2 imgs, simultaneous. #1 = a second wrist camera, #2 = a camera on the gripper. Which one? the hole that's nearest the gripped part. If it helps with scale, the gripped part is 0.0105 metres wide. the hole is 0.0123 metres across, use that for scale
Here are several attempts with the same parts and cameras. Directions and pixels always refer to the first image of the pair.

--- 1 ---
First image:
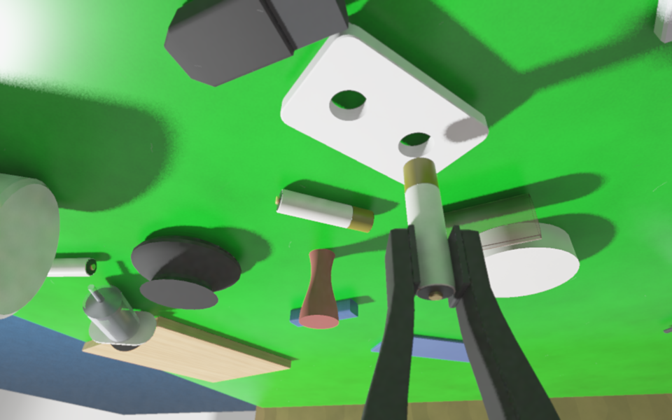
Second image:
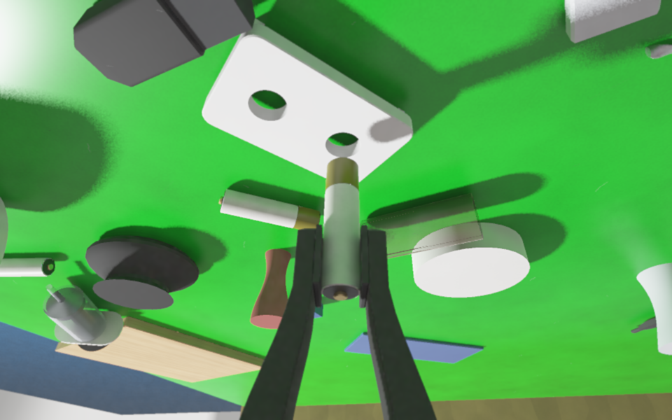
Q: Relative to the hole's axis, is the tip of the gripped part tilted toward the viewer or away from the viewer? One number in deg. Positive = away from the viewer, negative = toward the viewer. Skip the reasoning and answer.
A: 0.0
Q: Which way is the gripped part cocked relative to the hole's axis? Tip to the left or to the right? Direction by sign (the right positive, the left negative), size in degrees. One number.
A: 0.0
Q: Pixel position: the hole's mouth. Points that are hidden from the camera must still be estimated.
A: [415, 145]
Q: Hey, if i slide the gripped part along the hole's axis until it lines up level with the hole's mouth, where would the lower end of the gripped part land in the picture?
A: [415, 145]

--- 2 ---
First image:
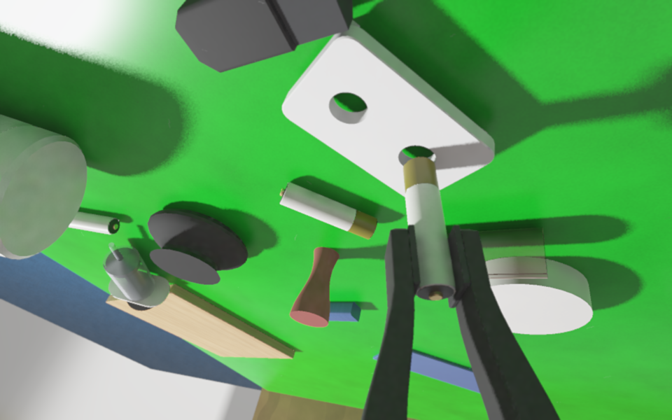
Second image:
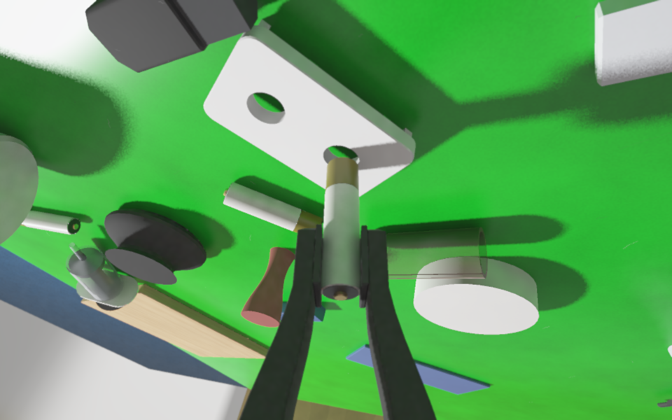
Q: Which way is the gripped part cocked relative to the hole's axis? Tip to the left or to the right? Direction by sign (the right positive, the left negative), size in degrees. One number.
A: -11.6
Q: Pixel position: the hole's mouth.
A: [416, 158]
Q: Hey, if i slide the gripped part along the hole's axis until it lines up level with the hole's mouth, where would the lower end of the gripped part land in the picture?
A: [419, 161]

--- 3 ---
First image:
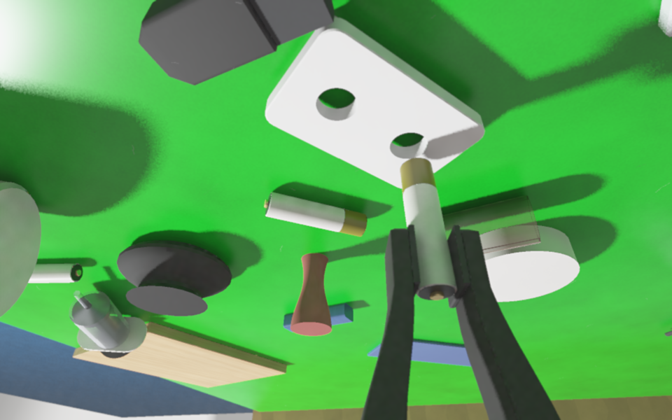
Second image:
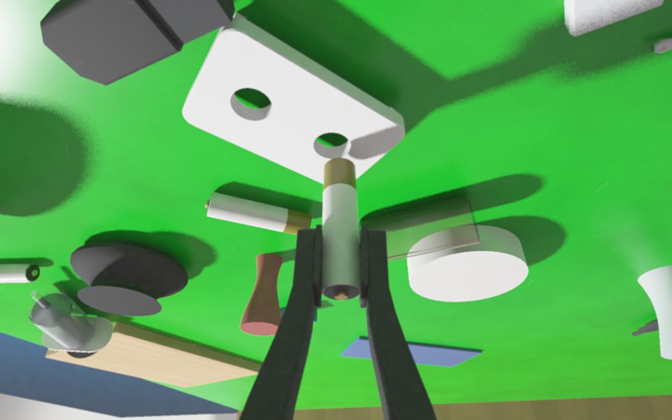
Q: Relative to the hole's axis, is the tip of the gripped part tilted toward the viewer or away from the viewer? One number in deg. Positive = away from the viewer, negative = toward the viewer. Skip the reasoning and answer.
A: 0.0
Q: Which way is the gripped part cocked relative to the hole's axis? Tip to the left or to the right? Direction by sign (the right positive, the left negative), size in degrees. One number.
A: -1.4
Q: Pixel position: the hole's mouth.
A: [408, 146]
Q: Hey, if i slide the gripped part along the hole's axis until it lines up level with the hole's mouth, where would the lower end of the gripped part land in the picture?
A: [414, 156]

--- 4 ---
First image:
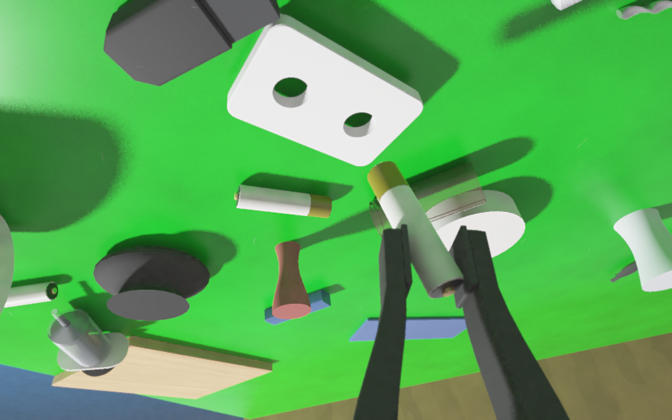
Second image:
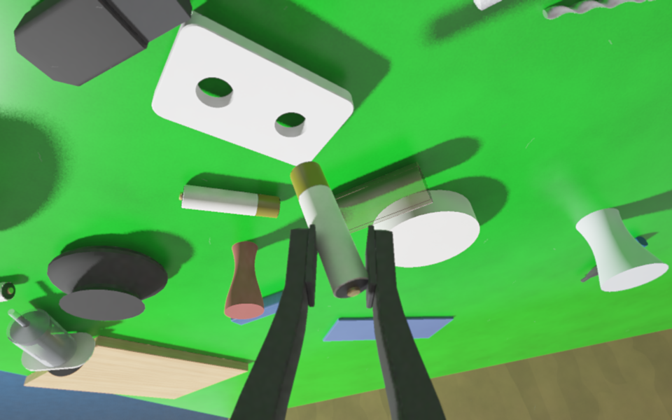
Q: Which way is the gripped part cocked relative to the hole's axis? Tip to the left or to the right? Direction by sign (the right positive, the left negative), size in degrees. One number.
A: -11.7
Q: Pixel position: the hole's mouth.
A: [359, 125]
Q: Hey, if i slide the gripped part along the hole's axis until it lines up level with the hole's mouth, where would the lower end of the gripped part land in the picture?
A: [368, 121]
